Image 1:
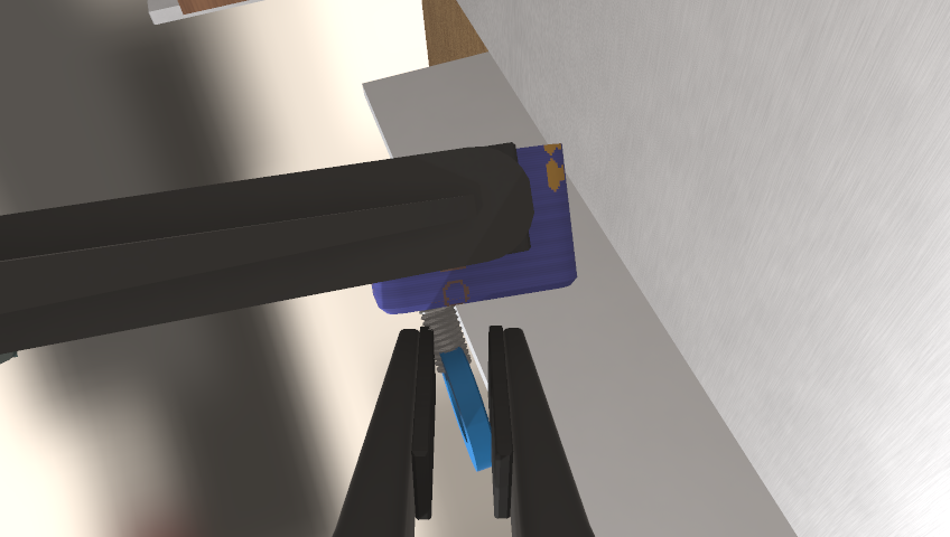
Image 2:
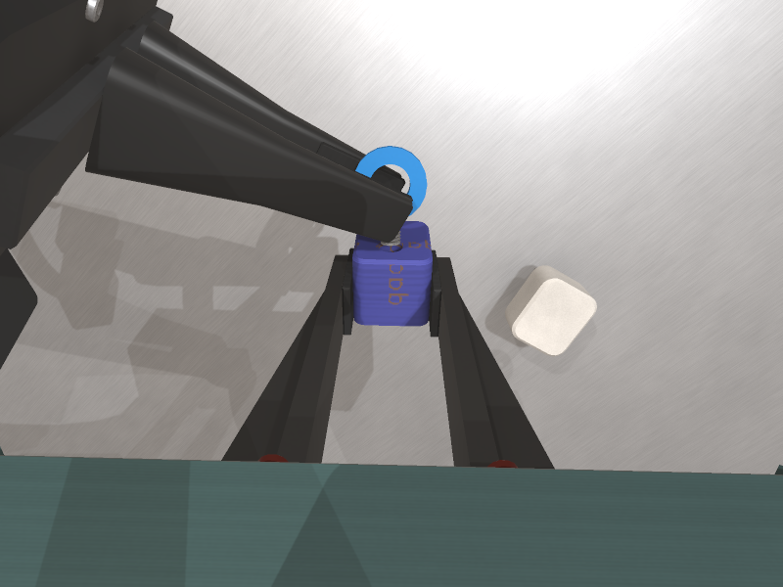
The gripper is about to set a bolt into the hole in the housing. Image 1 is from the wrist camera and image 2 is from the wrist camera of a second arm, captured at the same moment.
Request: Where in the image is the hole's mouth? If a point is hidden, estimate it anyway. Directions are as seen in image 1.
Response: (435, 298)

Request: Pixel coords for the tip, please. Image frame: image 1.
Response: (436, 306)

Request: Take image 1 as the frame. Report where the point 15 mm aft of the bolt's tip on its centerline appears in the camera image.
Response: (463, 394)

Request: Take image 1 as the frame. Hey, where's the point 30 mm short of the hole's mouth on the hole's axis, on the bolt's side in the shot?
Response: (460, 478)

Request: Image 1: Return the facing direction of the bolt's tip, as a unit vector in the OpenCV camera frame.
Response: [-0.29, -0.95, -0.11]

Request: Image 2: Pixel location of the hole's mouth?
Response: (390, 247)

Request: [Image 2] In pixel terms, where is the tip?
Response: (390, 243)

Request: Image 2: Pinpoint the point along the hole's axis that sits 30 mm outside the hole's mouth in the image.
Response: (392, 143)

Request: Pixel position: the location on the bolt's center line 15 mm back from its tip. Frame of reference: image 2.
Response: (390, 191)

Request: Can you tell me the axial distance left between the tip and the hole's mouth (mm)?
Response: 1.2

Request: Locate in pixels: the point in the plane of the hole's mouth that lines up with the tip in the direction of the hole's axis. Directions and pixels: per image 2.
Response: (390, 247)

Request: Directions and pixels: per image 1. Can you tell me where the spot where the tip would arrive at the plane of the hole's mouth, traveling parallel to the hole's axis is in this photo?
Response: (434, 298)

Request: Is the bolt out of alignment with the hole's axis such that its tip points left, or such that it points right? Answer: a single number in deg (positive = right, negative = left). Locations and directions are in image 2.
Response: 1.6

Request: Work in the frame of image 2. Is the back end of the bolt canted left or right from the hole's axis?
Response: Left

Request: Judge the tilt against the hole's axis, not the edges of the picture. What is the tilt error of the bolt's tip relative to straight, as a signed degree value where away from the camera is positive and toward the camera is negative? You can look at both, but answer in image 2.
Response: -9.0°
